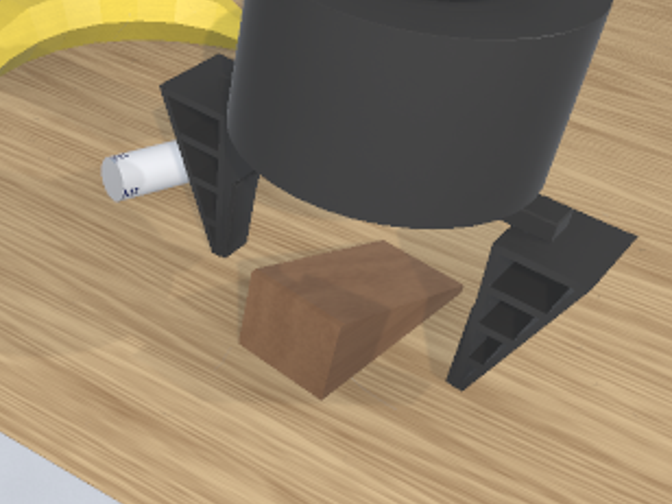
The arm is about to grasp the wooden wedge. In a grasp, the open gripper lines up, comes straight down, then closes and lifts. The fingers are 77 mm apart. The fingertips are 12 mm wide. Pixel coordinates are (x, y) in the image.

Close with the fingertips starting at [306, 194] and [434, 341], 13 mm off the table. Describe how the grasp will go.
It slips out of the fingers as they lift.
